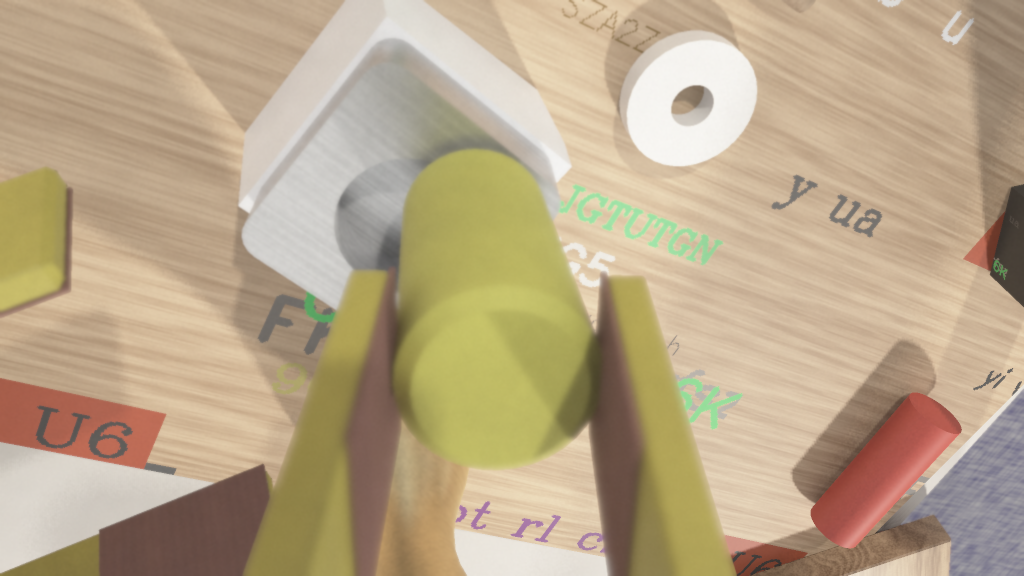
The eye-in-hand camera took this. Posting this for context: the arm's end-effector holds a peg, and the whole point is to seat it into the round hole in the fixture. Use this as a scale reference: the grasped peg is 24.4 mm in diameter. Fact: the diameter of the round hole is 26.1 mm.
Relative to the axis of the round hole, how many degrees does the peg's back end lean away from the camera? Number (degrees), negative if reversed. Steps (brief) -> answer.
If it were straight, the peg would be seen about 25° from end-on
It's seen about 20° from end-on
Its back end leans 25 - 20 = 5° closer to the camera, so its tip points farther from the camera
Answer: -5

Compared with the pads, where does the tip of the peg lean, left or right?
left

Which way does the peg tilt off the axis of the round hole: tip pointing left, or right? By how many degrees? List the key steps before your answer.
Tip at [474, 215]
50 mm back along its center line: [495, 354]
If it were straight, that would be at [484, 388]
The difference has a component of 9.5 px right
At about 8.14 px/mm, that's 9.5 / 8.14 = 1.2 mm
Its back end leans asin(1.2 / 50) = 1° that way, so its tip points left
Answer: 1° left

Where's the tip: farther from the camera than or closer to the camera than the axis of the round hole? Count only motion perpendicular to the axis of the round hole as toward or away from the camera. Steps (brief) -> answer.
Tip at [474, 215], round hole at [409, 228]
Gap along the axis ≈ 2.2 mm
Pushed straight in, it lands at [473, 209]
Its miss has a component of 19.8 px closer to the camera
Scale that way ≈ 5.2 px/mm
Offset = 19.8 / 5.2 = 3.8 mm
Answer: closer
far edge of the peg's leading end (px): [472, 269]
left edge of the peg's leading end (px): [414, 214]
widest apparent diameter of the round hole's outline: 150 px
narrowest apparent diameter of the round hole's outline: 133 px
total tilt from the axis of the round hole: 6°
